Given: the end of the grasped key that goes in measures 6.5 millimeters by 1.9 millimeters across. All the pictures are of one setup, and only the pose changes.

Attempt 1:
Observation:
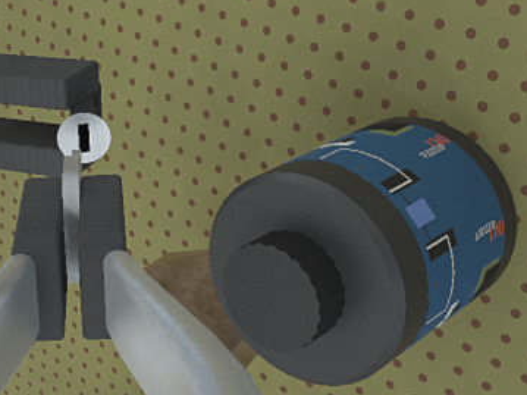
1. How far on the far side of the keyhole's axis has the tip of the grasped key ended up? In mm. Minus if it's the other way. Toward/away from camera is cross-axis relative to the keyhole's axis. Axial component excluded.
1.0

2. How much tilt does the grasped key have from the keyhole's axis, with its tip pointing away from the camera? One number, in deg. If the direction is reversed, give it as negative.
2
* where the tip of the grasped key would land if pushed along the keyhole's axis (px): (78, 141)

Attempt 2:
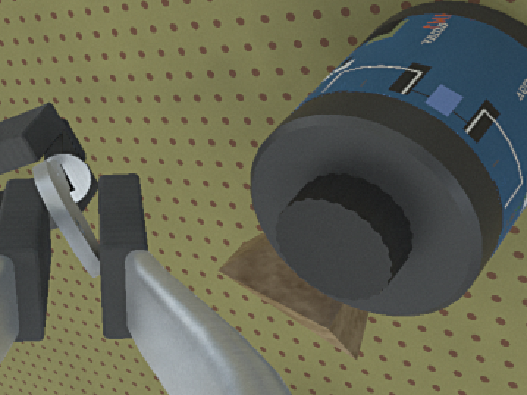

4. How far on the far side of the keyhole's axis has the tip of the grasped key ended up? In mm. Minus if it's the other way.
-3.2

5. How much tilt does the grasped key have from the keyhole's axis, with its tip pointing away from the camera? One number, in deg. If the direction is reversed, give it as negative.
3
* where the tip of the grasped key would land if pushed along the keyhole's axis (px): (57, 166)

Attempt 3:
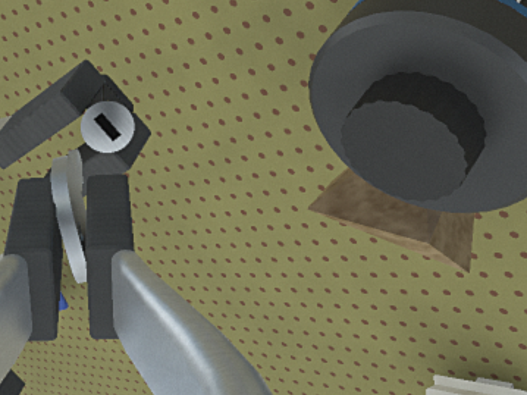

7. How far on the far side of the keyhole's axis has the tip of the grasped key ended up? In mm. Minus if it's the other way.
4.7

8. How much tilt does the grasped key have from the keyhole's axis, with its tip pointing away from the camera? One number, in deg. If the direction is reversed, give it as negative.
-3
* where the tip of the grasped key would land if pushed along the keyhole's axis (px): (78, 144)

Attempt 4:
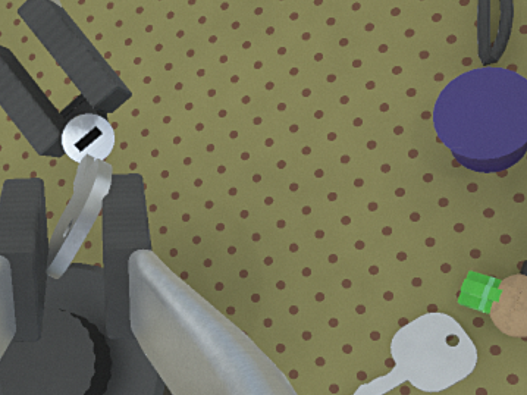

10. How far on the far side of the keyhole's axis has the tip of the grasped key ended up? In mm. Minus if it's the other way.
1.1

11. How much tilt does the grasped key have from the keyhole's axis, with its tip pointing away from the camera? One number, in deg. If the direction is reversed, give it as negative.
1
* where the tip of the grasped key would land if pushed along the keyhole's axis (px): (82, 144)

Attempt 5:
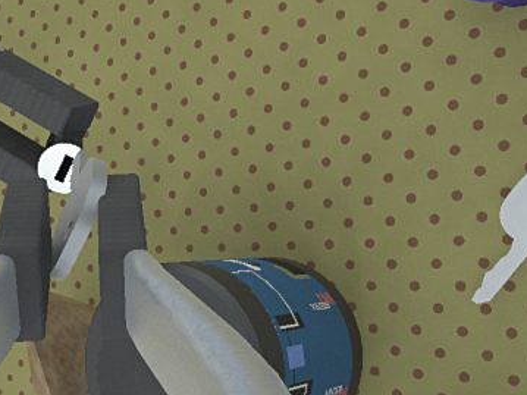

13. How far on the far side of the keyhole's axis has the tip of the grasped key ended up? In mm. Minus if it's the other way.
-6.6

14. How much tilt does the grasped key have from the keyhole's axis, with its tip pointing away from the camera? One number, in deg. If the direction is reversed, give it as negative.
0
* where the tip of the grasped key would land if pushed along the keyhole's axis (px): (79, 143)

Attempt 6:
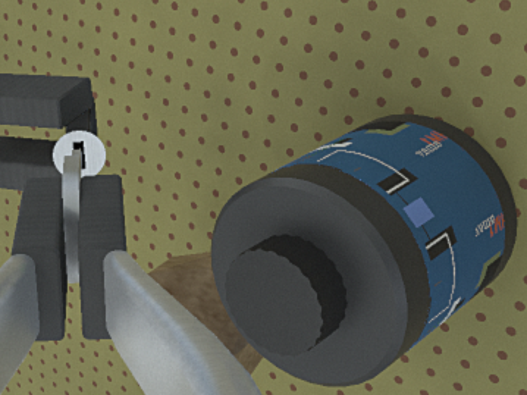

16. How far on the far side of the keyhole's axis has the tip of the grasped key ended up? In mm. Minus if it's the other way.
-3.5

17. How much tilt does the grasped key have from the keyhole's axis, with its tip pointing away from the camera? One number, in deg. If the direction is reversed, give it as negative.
2
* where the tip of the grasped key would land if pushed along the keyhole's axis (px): (77, 141)

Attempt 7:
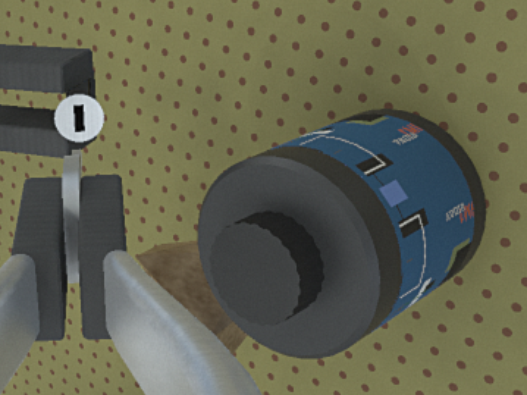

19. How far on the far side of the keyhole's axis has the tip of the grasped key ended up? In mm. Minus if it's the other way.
0.0

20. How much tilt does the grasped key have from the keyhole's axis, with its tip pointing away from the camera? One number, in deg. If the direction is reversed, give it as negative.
0
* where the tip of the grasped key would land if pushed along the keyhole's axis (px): (79, 118)
